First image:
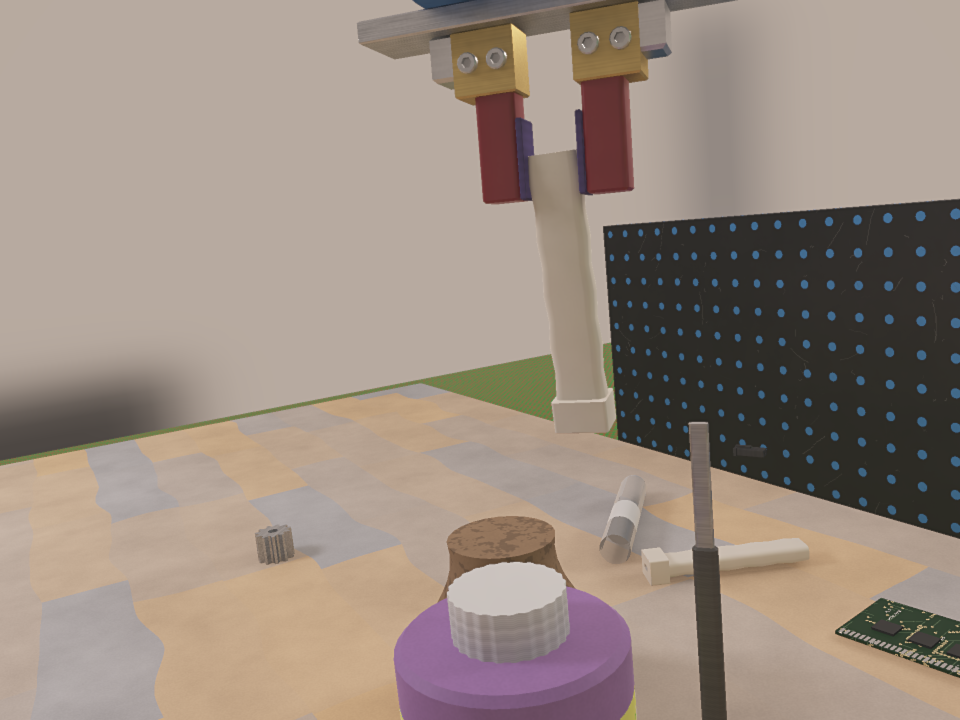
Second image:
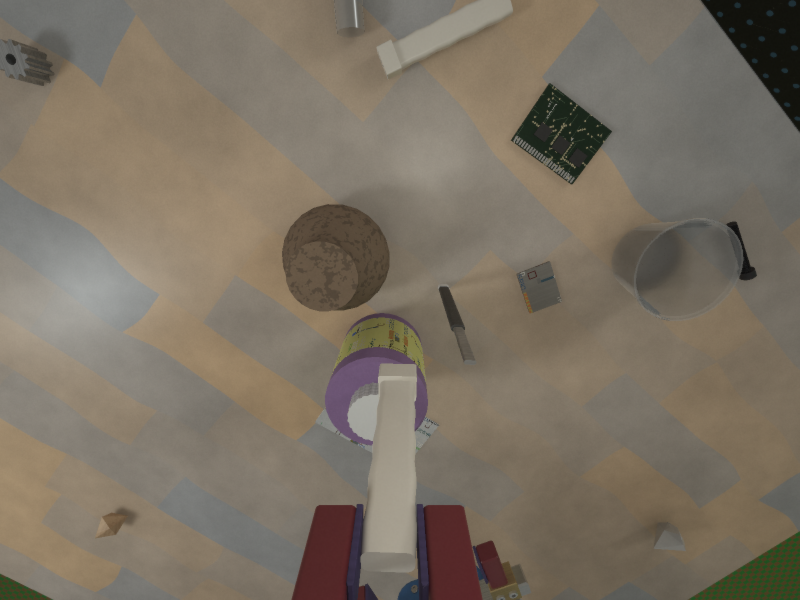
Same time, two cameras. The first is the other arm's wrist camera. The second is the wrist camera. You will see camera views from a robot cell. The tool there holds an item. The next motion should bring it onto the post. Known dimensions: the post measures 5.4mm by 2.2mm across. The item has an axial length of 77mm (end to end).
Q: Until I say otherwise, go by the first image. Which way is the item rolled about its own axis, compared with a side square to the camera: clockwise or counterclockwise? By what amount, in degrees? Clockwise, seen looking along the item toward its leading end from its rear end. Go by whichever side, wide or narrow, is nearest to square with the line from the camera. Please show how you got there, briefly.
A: Across its leading end, its midline runs from (559, 426) to (612, 425)
Square to the camera, that would run from (559, 428) to (613, 422)
So it's rolled about 15° clockwise
So: 15° clockwise
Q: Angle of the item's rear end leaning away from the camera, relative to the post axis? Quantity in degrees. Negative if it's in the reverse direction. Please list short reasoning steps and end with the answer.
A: If it were straight, the item would be seen about 75° from end-on
It's seen about 71° from end-on
Its rear end leans 75 - 71 = 4° toward the camera, so its leading end points away from the camera
So: -4
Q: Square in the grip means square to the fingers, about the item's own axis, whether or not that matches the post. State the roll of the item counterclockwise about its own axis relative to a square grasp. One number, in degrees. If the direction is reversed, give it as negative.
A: -1
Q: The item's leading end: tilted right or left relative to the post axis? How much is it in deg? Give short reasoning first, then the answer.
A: Leading end at (586, 425)
50 mm back along its center line: (565, 253)
If it were straight, that would be at (572, 251)
The difference has a component of 6.1 px left
At about 3.65 px/mm, that's 6.1 / 3.65 = 1.7 mm
Its rear end leans asin(1.7 / 50) = 2° that way, so its leading end points right
So: 2° right
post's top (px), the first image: (698, 423)
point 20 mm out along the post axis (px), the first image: (694, 353)
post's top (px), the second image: (470, 362)
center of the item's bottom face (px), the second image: (398, 375)
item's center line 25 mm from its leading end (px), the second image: (395, 415)
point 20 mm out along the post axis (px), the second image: (479, 387)
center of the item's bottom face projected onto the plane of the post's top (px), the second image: (398, 374)
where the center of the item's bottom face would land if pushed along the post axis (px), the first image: (586, 429)
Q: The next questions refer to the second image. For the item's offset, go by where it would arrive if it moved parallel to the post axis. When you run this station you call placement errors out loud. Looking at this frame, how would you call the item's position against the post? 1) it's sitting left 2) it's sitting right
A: 1
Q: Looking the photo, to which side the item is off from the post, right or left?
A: Left
